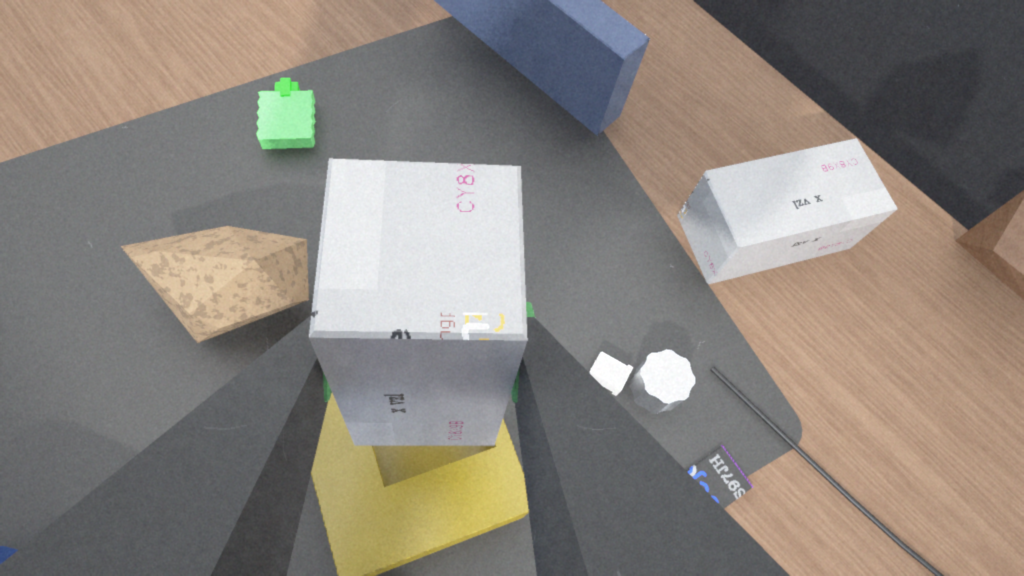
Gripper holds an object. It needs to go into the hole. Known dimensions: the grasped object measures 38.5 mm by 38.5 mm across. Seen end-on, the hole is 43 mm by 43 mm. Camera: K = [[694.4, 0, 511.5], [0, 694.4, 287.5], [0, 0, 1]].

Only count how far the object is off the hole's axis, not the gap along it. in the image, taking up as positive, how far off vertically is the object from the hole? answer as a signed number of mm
-5.7 mm
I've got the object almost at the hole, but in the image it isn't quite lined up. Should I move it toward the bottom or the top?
top
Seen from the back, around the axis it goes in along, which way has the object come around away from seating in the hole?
Clockwise
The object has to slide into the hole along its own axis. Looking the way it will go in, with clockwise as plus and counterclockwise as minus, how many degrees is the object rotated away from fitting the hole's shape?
+20°
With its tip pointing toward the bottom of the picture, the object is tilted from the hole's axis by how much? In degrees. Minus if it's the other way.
3
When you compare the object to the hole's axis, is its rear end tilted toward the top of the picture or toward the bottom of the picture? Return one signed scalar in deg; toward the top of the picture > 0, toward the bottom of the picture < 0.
3
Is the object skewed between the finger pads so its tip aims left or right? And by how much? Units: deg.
0°
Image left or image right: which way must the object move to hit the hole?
Image left
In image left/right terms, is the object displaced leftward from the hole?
No
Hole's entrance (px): (423, 411)
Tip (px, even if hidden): (427, 380)
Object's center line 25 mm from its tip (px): (426, 348)
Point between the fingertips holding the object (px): (426, 317)
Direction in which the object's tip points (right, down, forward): [-0.10, 0.44, 0.89]
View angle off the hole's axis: 14°
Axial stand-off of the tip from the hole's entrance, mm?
Unclear when looking along the axis: roughly 39 to 67 mm. A look from the side would help.
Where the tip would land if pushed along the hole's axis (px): (428, 427)
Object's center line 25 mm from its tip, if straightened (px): (426, 353)
